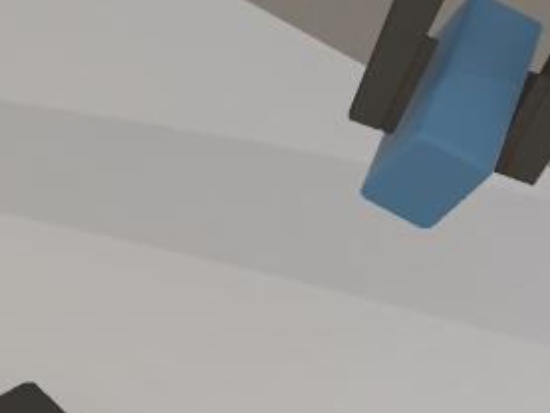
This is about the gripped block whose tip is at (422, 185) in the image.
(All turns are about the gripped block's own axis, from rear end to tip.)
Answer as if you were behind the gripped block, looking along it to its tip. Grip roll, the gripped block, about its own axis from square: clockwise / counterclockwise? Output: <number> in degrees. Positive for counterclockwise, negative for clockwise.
+10
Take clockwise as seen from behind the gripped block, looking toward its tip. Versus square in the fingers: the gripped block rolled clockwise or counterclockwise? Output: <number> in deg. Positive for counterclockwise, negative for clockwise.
+10
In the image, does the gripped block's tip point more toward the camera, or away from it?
Toward
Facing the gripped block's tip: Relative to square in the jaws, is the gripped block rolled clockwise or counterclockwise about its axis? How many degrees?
10° clockwise
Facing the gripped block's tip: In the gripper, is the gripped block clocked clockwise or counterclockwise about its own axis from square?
Clockwise
